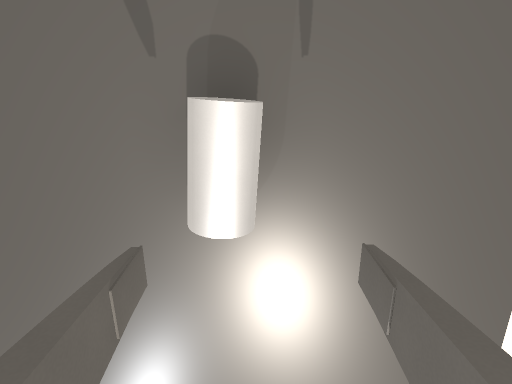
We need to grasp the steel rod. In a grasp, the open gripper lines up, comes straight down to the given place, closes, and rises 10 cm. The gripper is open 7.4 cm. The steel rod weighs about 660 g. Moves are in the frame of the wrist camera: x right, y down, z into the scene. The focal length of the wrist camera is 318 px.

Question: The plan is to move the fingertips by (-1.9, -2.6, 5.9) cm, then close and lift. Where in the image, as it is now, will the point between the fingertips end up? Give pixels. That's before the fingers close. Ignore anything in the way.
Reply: (217, 189)

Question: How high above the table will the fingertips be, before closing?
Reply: 3.2 cm

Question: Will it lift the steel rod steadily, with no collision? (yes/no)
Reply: no
